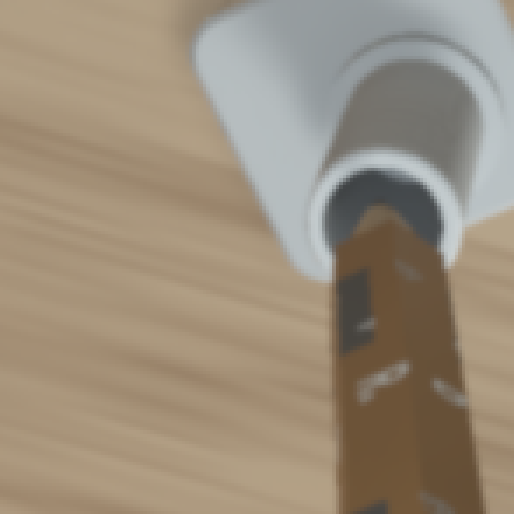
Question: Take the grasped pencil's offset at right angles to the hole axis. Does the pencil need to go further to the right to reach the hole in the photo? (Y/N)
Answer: Y

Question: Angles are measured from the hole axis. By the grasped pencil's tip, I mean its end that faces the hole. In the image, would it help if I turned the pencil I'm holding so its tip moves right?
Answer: Yes

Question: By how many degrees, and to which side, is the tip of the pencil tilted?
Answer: 6° to the left

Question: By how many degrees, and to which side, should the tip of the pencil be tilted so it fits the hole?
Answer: 6° to the right

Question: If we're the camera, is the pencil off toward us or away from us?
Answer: toward us
